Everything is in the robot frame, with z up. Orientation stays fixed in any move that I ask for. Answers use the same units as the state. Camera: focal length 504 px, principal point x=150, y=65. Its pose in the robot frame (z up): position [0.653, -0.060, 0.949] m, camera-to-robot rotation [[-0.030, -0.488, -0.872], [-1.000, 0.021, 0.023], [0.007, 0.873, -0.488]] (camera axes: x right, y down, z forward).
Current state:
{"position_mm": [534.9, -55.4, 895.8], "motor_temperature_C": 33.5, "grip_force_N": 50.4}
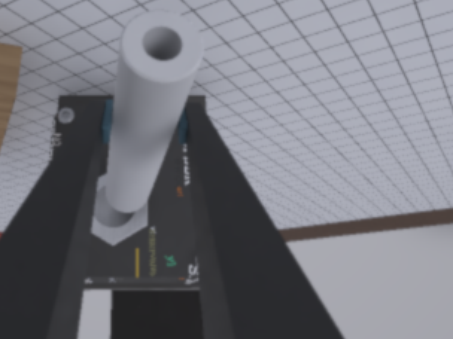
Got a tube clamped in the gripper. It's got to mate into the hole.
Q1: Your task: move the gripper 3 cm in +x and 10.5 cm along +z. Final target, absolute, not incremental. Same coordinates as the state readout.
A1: [564.9, -55.4, 1000.8]
